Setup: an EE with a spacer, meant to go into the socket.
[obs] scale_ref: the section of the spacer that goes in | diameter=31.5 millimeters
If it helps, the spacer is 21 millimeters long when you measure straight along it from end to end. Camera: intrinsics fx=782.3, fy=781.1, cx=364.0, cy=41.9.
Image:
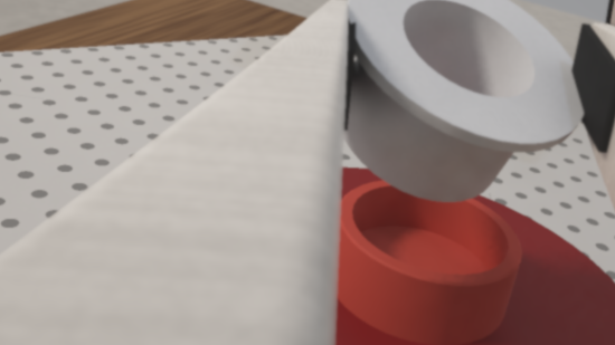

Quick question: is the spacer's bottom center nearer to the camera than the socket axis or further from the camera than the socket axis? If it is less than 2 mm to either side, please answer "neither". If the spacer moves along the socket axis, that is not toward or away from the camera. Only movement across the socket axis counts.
nearer
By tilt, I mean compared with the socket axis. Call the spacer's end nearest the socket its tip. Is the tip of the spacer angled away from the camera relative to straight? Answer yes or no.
yes
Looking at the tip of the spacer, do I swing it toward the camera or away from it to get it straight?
Toward
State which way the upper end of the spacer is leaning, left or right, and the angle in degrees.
Right, 14 degrees
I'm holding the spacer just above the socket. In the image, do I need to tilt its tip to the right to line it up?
Yes
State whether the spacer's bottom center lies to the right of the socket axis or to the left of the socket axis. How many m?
0.0065 m left
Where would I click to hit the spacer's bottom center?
[418, 131]
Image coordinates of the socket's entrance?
[430, 225]
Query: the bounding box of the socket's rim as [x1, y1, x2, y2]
[352, 185, 507, 274]
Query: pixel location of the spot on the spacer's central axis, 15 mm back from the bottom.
[454, 71]
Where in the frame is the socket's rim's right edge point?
[508, 247]
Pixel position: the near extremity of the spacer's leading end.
[395, 187]
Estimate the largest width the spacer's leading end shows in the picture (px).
176
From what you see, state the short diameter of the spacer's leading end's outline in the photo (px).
110
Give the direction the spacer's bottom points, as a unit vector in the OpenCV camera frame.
[-0.36, 0.74, 0.57]
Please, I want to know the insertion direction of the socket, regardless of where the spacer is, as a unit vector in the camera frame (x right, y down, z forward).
[-0.20, 0.93, 0.30]
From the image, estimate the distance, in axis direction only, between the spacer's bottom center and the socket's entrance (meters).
0.0232
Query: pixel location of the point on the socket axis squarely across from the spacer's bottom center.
[457, 120]
